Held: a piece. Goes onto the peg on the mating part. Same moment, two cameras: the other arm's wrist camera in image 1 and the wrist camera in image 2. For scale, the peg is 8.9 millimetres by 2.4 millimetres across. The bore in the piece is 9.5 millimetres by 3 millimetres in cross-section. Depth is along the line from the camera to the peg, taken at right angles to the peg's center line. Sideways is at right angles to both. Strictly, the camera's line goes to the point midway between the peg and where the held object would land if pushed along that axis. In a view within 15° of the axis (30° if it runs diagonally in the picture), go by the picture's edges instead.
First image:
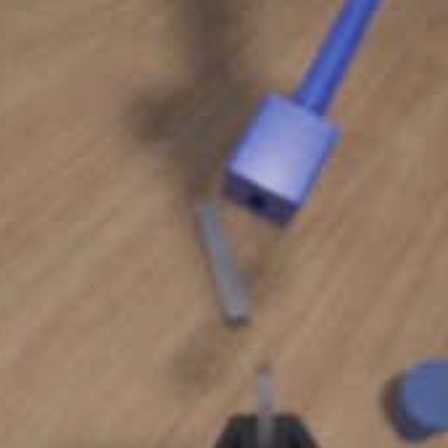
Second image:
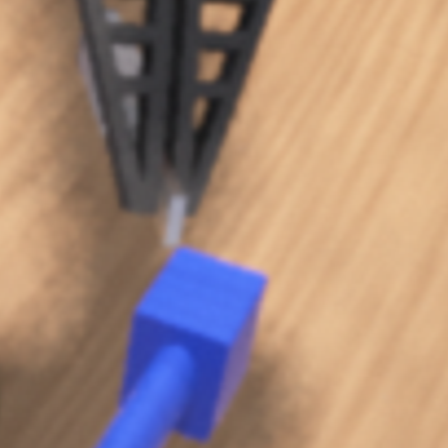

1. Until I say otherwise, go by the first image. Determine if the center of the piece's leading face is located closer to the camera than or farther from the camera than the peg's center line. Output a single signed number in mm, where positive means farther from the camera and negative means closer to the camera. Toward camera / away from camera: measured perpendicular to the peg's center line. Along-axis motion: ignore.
1.3
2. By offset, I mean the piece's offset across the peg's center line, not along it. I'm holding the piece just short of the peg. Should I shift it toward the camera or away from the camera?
I should shift it toward the camera.
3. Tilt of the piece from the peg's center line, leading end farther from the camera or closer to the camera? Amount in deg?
Closer, 20 degrees
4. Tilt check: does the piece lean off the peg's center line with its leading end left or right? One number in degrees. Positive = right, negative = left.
-28
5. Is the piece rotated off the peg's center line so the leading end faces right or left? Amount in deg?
Left, 28 degrees
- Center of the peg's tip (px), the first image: (263, 368)
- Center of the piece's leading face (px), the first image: (256, 201)
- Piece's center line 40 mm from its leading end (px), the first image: (350, 26)
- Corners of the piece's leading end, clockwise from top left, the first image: (225, 167), (301, 206), (284, 231), (219, 197)
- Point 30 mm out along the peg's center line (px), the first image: (261, 202)
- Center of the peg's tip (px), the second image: (175, 222)
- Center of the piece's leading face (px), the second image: (212, 311)
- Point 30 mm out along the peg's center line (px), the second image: (209, 303)
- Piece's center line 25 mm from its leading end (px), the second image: (142, 426)
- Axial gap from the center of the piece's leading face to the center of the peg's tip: 30.0 mm
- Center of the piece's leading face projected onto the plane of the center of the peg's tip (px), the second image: (178, 229)
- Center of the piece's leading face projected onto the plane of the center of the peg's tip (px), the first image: (258, 366)
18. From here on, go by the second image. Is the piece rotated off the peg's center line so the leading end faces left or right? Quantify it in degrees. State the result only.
Right, 34 degrees
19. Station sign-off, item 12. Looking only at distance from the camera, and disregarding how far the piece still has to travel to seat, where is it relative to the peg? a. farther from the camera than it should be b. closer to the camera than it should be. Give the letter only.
a
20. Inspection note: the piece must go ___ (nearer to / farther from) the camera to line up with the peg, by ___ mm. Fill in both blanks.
Nearer to, 1.6 mm
